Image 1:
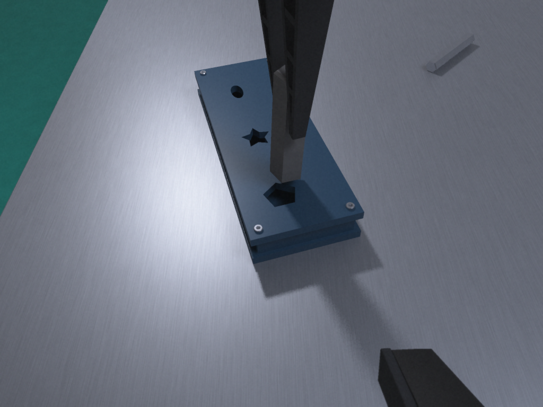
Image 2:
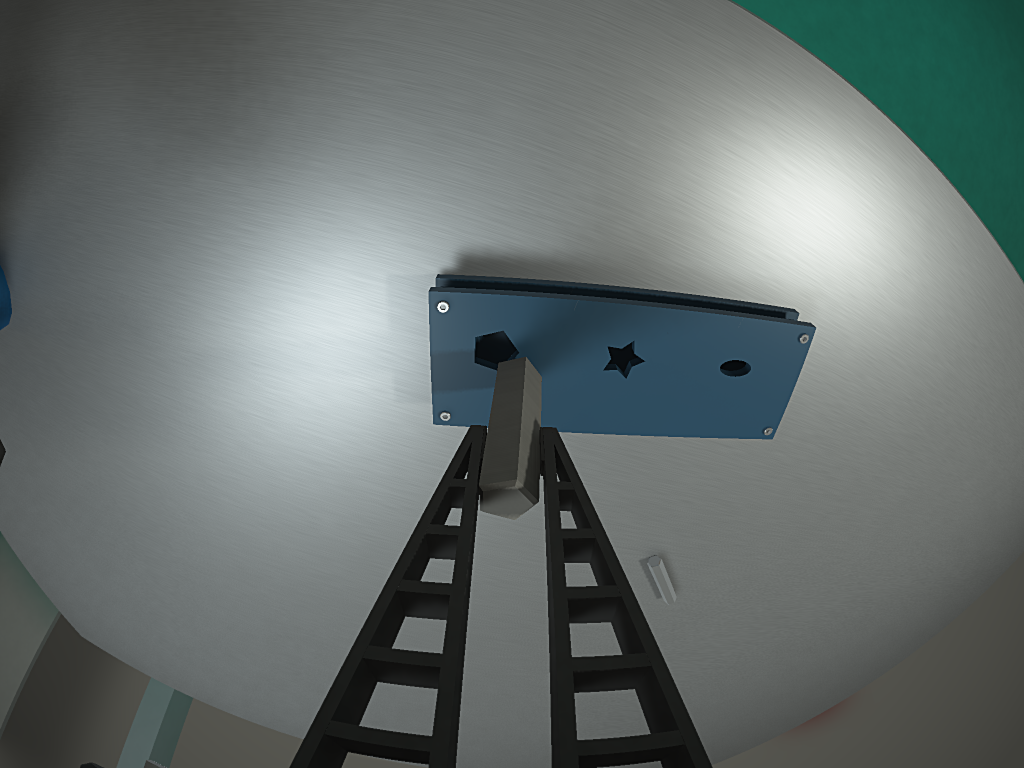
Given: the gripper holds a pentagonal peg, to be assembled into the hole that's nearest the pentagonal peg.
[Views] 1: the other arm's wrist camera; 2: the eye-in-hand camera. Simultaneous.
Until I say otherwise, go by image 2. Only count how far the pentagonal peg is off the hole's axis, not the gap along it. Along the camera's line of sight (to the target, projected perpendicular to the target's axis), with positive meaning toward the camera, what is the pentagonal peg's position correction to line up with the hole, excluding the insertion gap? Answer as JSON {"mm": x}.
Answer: {"mm": 6}
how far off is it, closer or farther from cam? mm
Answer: farther, 6 mm
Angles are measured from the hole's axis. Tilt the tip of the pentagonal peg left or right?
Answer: Left
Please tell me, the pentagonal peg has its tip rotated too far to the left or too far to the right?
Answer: Too far to the right.
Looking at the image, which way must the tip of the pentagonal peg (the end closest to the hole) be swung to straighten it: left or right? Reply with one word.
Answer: left
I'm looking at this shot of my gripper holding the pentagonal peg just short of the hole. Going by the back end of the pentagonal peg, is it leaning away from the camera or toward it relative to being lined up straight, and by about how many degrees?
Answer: Away from the camera, 3°
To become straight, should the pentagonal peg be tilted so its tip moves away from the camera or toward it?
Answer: It should be tilted so its tip moves away from the camera.
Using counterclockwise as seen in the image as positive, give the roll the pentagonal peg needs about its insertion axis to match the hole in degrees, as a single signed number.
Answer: -2
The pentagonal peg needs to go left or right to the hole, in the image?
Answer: Left
